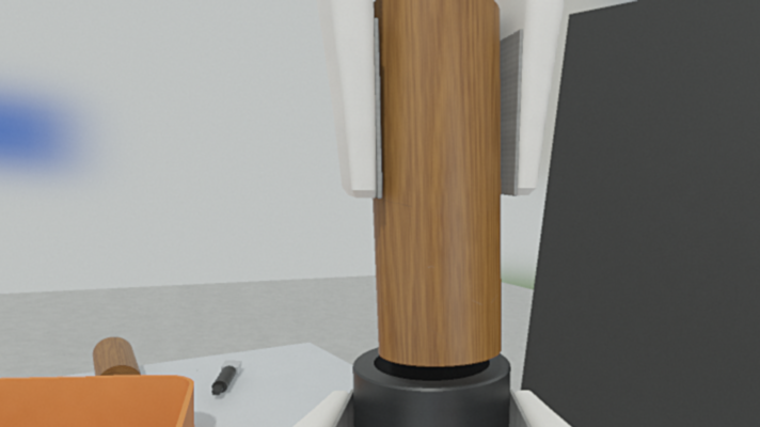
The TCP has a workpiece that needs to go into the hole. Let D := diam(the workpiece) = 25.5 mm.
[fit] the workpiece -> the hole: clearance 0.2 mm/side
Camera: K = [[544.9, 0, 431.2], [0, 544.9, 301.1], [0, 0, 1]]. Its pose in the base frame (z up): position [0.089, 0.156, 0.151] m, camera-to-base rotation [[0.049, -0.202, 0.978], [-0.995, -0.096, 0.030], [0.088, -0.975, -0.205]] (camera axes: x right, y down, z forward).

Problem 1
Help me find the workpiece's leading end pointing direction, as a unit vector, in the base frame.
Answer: [-0.05, -0.12, -0.99]
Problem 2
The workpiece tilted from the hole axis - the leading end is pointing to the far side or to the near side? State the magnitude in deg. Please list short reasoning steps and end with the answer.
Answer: Leading end at (440, 349)
50 mm back along its center line: (434, 98)
If it were straight, that would be at (440, 95)
The difference has a component of 2.0 px to the far side
At about 0.87 px/mm, that's 2.0 / 0.87 = 2.3 mm
Its back end leans asin(2.3 / 50) = 3° that way, so its leading end points to the near side
Answer: 3° to the near side
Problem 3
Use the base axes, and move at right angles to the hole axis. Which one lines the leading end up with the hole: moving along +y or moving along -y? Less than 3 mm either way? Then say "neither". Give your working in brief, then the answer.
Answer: Move right ≈ -1.8 mm, along [0.04, -1.00, 0.09]
Move to the far side ≈ 7.0 mm, along [1.00, 0.04, -0.01]
y: -1.8 × -1.0 + 7.0 × 0.04 = 2.1 mm
Answer: neither
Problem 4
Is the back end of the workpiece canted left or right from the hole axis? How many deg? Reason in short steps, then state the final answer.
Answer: Leading end at (440, 349)
50 mm back along its center line: (434, 98)
If it were straight, that would be at (440, 95)
The difference has a component of 6.6 px left
At about 5.21 px/mm, that's 6.6 / 5.21 = 1.3 mm
Its back end leans asin(1.3 / 50) = 1° that way, so its leading end points right
Answer: 1° left
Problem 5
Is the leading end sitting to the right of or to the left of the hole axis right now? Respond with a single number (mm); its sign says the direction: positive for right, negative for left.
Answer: 1.8
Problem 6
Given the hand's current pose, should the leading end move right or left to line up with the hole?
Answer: Left
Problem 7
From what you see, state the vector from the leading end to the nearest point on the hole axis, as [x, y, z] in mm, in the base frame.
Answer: [6.9, 2.1, -0.2]
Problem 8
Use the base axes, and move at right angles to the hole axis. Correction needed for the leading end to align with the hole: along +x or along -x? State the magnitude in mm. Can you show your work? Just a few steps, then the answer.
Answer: Move right ≈ -1.8 mm, along [0.04, -1.00, 0.09]
Move to the far side ≈ 7.0 mm, along [1.00, 0.04, -0.01]
x: -1.8 × 0.04 + 7.0 × 1.0 = 6.9 mm
Answer: 6.9 mm +x
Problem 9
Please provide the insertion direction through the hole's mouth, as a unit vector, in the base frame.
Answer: [0.00, -0.09, -1.00]
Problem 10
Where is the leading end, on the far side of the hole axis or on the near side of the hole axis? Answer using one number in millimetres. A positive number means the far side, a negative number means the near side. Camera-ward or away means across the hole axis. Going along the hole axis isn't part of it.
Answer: -7.0
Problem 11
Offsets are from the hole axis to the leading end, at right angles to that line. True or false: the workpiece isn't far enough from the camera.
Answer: True
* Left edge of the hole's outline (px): (373, 361)
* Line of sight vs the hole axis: 72°
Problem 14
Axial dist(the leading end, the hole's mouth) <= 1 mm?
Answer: No
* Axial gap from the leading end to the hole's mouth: 4.8 mm
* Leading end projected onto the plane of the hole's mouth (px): (439, 371)
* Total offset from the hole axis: 7.2 mm
